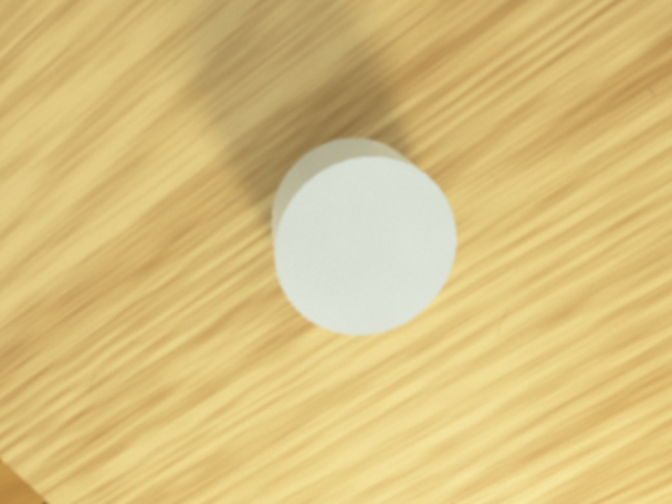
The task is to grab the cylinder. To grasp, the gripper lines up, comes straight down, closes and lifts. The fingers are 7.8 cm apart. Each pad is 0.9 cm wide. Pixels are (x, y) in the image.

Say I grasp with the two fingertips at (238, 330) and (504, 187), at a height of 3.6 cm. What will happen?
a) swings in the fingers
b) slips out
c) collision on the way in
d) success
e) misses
e
